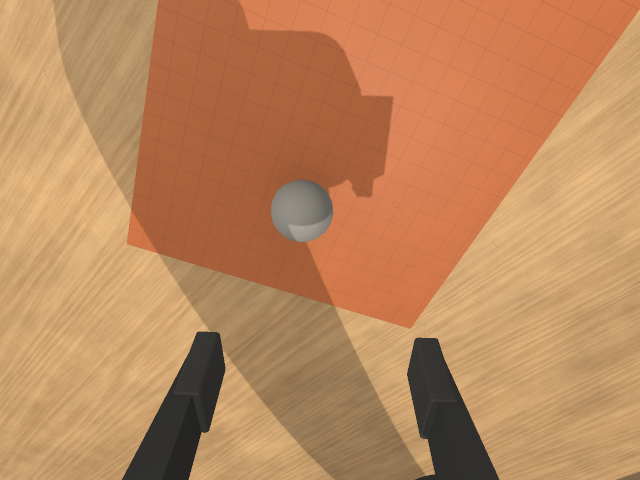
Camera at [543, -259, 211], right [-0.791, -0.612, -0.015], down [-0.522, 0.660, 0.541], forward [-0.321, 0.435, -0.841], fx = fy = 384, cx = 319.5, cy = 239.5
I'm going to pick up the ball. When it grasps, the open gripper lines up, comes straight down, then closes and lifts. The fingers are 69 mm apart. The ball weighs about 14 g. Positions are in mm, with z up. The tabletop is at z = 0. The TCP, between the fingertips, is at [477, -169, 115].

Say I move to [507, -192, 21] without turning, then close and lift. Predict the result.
The fingers miss it, and close on air.

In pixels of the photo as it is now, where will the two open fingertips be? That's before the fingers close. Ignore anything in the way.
[236, 163] and [369, 166]

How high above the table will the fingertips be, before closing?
21 mm

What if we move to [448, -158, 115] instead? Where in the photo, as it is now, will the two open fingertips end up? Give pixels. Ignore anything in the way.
[272, 395] and [442, 400]

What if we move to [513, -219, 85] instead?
[225, 162] and [424, 167]

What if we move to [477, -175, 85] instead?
[246, 289] and [408, 293]

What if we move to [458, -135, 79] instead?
[238, 348] and [376, 352]

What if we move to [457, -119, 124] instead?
[200, 452] and [364, 456]

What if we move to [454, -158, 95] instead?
[265, 351] and [420, 356]

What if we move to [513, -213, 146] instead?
[148, 286] and [460, 295]

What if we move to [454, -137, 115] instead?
[233, 414] and [396, 419]
